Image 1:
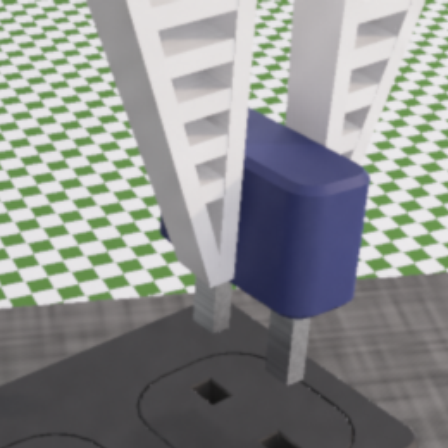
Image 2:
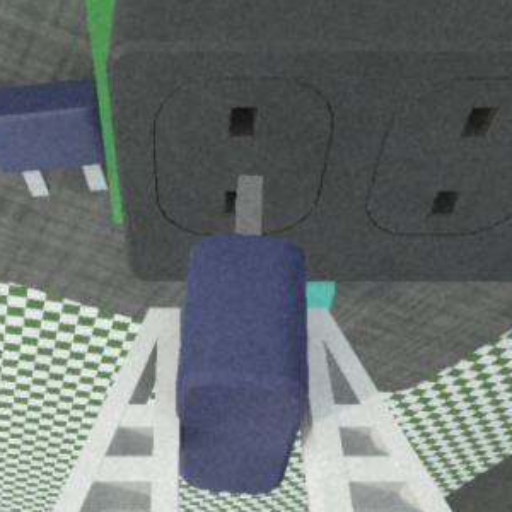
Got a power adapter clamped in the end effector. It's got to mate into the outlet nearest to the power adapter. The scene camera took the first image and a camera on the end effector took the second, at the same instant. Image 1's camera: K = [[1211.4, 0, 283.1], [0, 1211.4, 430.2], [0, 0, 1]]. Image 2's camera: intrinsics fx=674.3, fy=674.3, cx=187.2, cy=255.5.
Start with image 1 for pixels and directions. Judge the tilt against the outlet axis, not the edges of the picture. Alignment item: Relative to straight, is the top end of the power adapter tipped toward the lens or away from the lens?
The top end is tipped 4° away from the lens.
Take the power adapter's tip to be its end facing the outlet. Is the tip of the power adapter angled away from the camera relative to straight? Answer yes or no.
no
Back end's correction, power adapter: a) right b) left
b
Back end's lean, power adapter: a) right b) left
a
